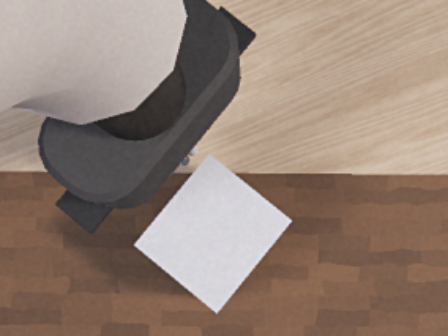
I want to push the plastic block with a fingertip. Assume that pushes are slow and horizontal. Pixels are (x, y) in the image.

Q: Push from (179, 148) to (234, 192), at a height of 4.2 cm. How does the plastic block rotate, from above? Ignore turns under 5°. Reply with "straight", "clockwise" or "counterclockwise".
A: clockwise
